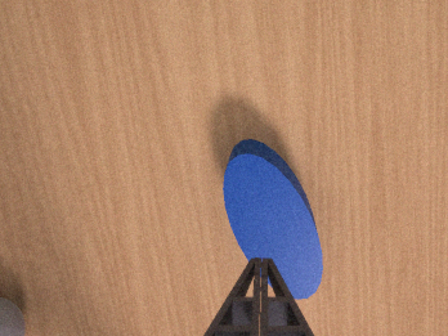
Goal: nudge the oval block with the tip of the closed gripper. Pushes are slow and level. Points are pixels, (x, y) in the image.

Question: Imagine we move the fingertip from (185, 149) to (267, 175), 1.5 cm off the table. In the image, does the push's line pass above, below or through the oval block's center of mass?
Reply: Above it

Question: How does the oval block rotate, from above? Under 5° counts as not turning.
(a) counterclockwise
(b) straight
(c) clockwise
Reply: c
